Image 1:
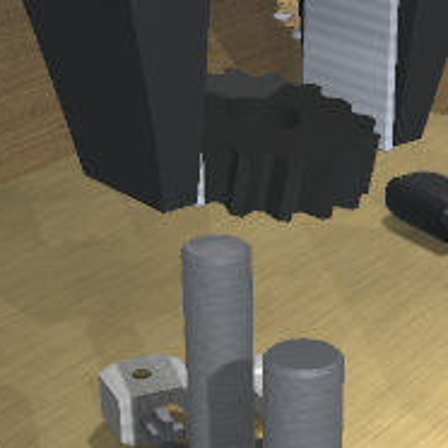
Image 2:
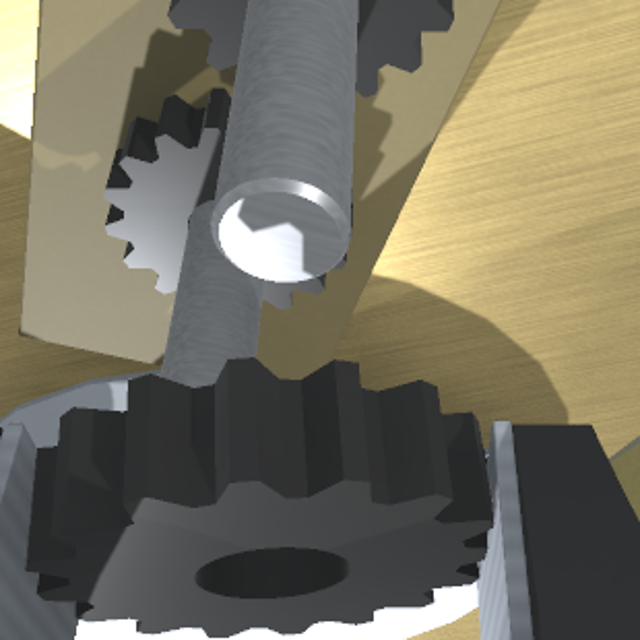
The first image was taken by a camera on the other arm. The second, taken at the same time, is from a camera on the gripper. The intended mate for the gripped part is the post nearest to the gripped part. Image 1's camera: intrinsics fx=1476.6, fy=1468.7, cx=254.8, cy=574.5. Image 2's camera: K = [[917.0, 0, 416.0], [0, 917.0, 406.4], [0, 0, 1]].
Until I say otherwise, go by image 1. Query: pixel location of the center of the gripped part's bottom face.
(252, 169)

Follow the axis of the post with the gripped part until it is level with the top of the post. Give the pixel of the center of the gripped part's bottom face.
(253, 267)

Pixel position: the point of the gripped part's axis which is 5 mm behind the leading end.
(258, 132)

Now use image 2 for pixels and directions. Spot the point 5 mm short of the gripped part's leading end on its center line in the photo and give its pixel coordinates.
(272, 537)

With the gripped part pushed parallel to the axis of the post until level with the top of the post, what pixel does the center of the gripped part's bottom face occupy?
(283, 327)

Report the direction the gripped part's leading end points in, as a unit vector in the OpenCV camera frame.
[-0.11, -0.87, 0.47]

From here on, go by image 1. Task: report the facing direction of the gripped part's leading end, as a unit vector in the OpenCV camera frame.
[-0.15, 0.78, 0.61]

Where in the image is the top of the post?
(216, 246)

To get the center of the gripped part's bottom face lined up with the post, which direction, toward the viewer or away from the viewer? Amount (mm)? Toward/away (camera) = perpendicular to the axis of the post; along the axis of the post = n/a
away, 8 mm

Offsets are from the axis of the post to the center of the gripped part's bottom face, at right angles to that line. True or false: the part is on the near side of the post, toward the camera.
True

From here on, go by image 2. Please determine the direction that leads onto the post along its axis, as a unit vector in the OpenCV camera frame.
[-0.02, -0.80, 0.60]

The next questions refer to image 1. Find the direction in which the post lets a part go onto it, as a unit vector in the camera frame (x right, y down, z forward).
[0.01, 0.82, 0.57]

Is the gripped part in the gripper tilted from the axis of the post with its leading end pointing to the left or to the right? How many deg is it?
left, 9 degrees

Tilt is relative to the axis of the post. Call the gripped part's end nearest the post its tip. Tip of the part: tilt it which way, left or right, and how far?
9° to the right

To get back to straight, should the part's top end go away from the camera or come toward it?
Away

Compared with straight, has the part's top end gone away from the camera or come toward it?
Toward

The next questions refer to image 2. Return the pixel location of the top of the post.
(280, 239)

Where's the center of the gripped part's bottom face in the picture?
(269, 471)

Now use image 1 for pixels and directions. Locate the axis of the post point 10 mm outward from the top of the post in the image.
(214, 177)

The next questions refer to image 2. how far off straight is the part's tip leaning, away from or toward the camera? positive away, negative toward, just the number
-8°

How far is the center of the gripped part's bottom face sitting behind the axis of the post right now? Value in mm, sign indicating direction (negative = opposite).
10

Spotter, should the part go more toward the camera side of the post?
Yes
